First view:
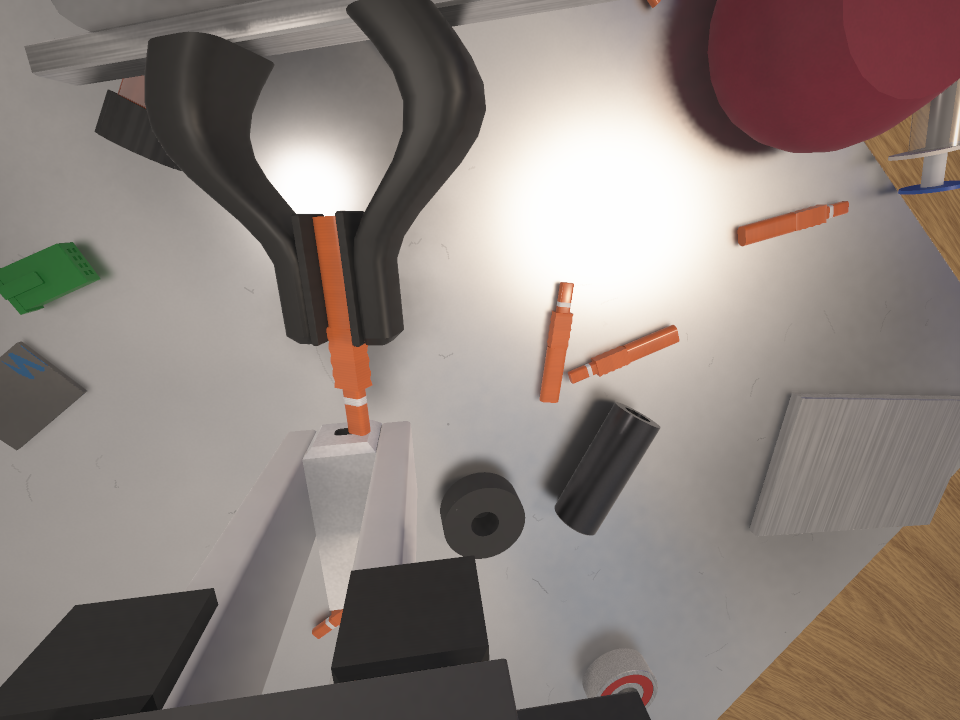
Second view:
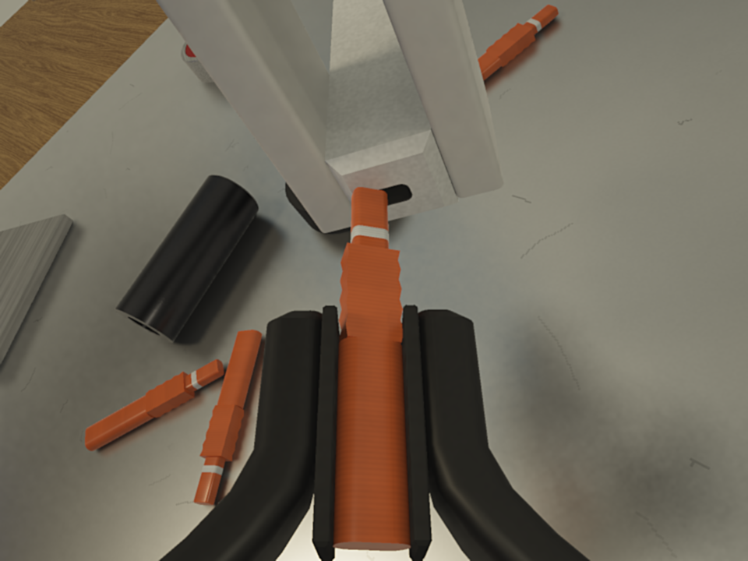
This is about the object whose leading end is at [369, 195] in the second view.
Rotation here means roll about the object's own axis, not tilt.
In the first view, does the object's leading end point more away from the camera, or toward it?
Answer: Away
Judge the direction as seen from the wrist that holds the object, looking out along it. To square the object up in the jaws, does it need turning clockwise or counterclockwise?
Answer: Counterclockwise
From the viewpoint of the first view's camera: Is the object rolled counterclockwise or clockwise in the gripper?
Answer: Clockwise
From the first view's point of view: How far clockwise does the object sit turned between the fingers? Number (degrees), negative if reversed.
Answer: 14
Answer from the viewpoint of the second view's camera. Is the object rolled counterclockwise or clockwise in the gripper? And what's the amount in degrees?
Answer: Clockwise, 14 deg
